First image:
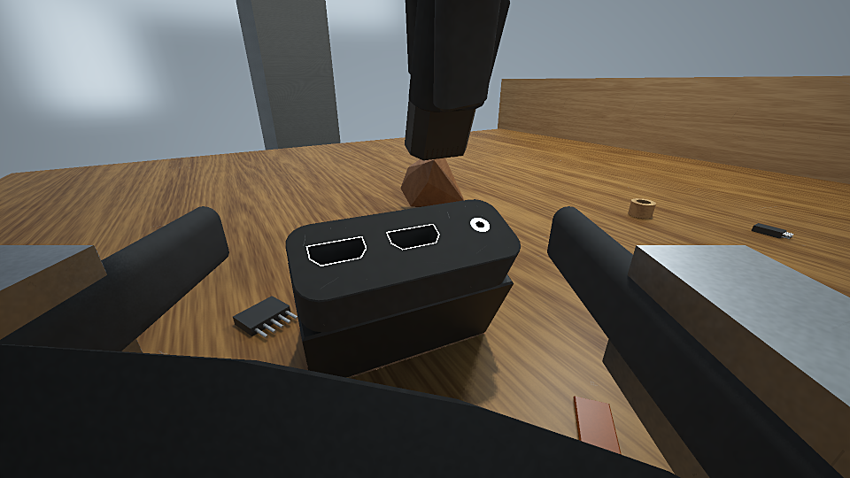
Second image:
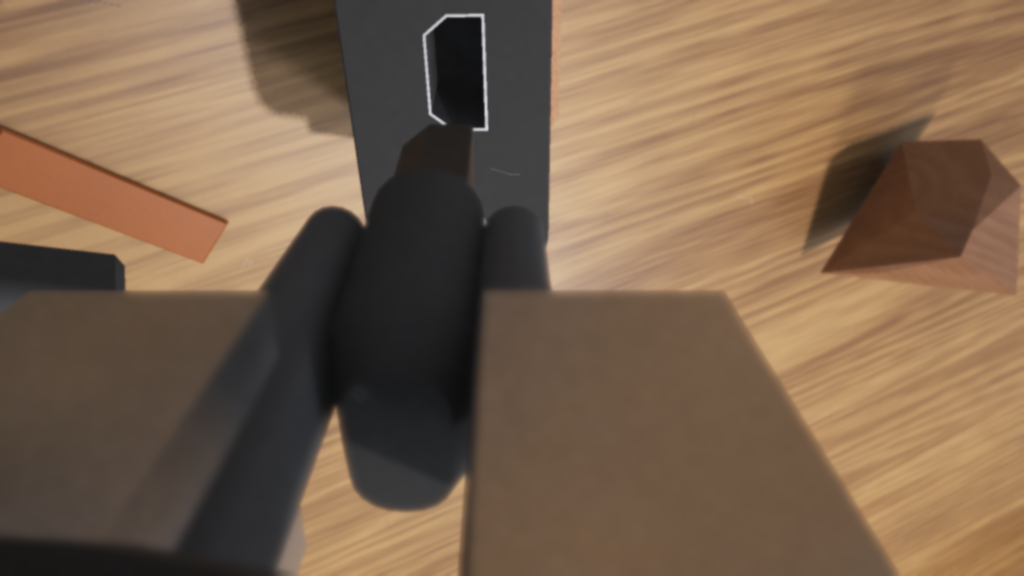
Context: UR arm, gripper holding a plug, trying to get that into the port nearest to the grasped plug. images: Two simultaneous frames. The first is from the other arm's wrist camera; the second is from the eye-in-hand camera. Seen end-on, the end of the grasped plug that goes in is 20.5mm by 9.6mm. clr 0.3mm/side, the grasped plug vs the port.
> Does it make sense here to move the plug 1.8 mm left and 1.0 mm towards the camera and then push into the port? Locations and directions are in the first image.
Yes. It's already straight, so go ahead.
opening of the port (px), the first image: (414, 237)
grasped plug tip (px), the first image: (437, 150)
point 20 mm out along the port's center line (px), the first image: (422, 200)
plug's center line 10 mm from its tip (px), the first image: (442, 122)
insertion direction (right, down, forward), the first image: [-0.15, 0.68, 0.72]
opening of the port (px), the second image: (456, 75)
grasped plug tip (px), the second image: (440, 192)
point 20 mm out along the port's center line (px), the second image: (449, 117)
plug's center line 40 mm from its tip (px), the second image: (410, 378)
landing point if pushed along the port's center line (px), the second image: (456, 86)
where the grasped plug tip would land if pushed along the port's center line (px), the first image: (419, 236)
